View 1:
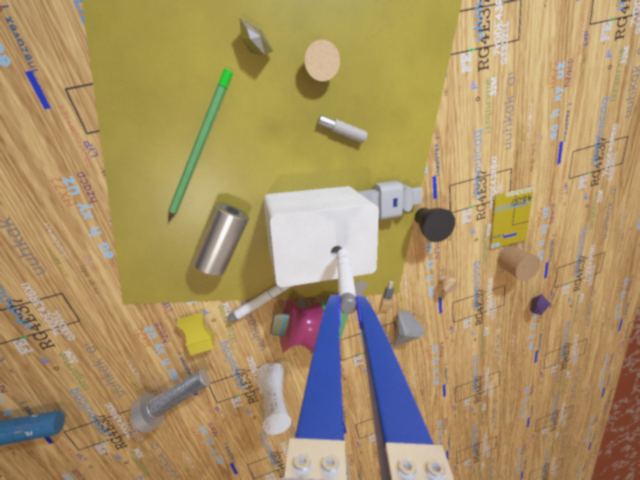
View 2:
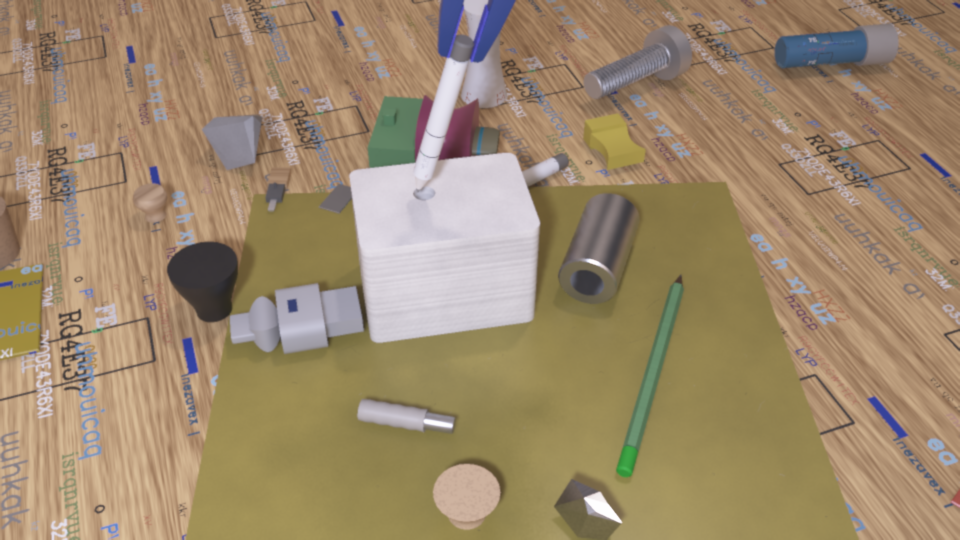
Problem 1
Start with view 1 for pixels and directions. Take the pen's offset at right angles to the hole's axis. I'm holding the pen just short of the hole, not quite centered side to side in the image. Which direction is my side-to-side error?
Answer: Rightward.

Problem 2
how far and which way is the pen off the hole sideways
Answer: 3.9 mm right

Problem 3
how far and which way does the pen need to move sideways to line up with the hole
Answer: 3.9 mm left

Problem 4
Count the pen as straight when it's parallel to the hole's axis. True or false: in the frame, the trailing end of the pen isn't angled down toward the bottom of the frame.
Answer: True

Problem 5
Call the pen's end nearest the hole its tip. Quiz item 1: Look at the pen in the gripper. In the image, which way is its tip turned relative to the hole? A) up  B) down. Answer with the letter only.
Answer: B

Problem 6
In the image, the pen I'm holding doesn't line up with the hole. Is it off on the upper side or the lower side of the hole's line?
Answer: upper

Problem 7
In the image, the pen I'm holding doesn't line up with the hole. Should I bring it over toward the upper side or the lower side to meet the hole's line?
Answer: lower

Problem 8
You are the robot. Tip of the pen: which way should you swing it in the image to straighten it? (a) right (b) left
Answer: b

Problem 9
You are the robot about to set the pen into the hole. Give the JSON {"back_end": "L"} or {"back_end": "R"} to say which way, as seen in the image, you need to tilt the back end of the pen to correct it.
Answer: {"back_end": "R"}
